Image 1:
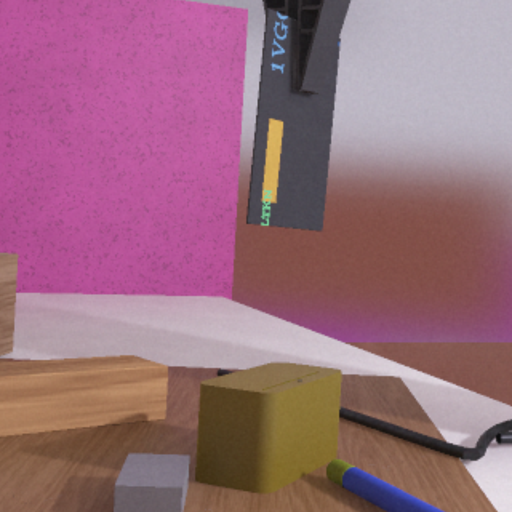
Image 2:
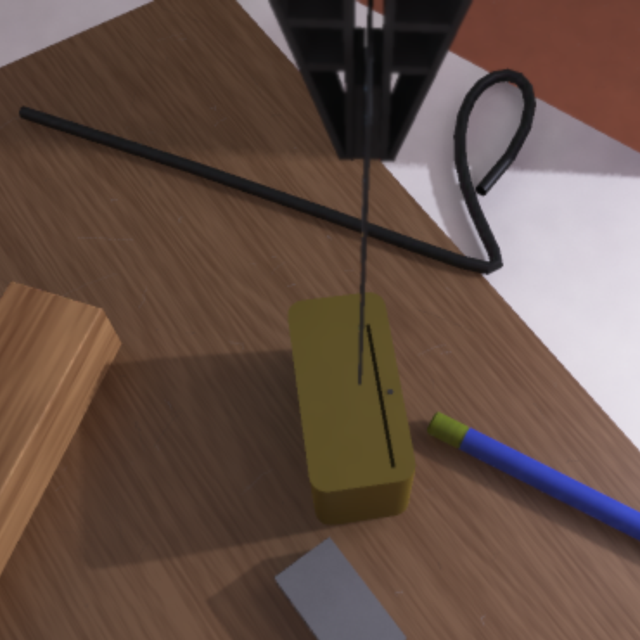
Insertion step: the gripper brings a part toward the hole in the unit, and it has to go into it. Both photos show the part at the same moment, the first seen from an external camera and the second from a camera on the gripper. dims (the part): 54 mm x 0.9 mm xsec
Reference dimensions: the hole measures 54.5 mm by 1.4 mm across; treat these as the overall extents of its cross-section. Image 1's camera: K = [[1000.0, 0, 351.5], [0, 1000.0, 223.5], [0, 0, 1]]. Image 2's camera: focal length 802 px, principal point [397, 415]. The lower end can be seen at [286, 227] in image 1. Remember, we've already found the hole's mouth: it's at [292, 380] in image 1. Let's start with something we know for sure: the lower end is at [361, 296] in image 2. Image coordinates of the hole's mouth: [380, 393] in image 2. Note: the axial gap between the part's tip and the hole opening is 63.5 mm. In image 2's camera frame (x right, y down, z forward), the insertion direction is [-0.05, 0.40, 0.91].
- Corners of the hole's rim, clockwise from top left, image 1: [261, 389], [316, 371], [319, 372], [265, 389]
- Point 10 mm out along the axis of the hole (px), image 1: [293, 356]
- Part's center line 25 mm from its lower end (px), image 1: [291, 168]
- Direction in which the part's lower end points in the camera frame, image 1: [-0.09, 1.00, -0.02]
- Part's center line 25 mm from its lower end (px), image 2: [363, 236]
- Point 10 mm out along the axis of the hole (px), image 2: [380, 380]
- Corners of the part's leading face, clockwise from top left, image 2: [361, 221], [364, 221], [361, 380], [358, 380]
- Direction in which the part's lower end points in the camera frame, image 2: [-0.06, 0.44, 0.89]
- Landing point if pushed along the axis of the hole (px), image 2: [360, 396]
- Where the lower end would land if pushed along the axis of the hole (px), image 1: [277, 378]
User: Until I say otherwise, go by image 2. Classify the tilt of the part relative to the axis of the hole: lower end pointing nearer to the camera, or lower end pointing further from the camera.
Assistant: Nearer
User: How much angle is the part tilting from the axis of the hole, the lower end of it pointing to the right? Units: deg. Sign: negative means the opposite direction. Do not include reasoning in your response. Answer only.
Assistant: -1
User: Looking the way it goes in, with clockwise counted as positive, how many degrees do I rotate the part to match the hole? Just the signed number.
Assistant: -10
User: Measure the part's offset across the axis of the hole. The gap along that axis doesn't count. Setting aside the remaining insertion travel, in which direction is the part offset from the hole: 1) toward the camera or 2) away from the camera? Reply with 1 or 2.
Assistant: 1
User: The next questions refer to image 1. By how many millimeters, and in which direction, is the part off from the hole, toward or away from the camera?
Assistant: 2.6 mm away from the camera
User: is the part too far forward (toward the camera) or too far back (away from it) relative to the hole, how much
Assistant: too far back, 2.6 mm
